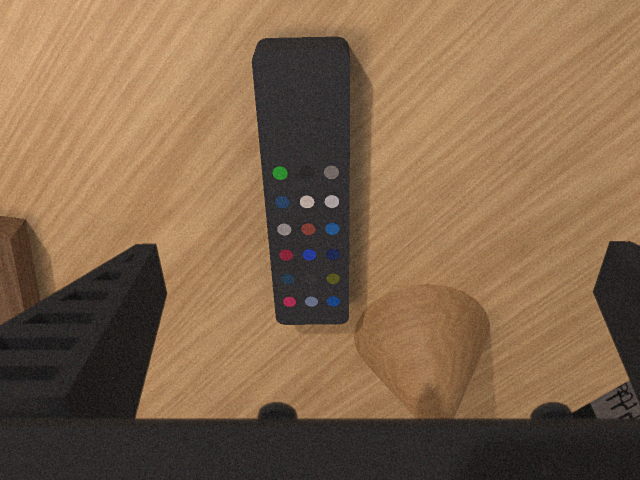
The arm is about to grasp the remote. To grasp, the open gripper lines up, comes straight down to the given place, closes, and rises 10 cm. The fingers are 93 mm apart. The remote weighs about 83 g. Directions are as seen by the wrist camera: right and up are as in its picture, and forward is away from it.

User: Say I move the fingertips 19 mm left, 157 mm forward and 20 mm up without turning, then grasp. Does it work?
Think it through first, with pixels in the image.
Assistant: Open fingertips: (210, 212) and (403, 211)
Their height above the table: 20 mm
Way in: clear.
Between the pads: nothing. They close 3 mm short of it.
Answer: No
